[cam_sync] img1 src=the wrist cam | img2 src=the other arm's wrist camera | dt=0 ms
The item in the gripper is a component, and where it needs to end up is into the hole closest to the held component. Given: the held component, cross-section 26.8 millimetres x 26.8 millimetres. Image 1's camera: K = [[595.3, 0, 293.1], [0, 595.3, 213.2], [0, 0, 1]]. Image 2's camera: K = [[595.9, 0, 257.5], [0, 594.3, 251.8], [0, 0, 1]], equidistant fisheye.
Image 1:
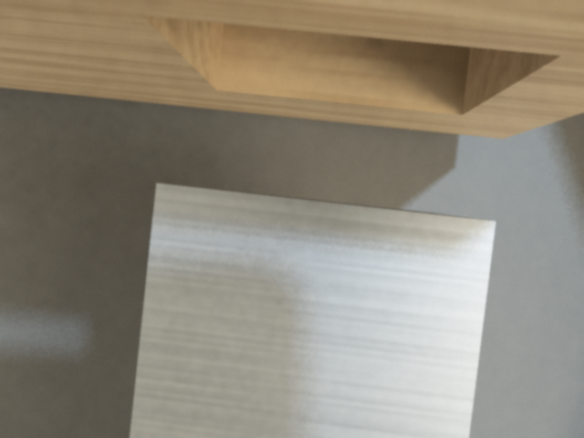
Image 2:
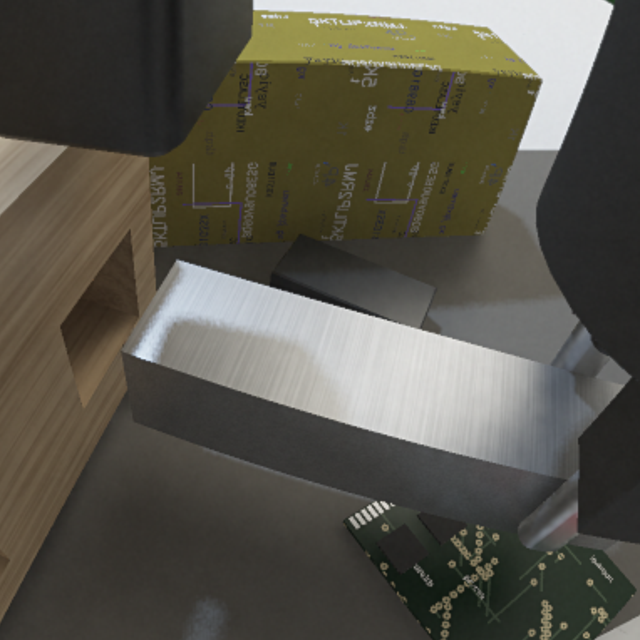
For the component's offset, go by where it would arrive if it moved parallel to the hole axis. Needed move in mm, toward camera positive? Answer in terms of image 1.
1.2 mm
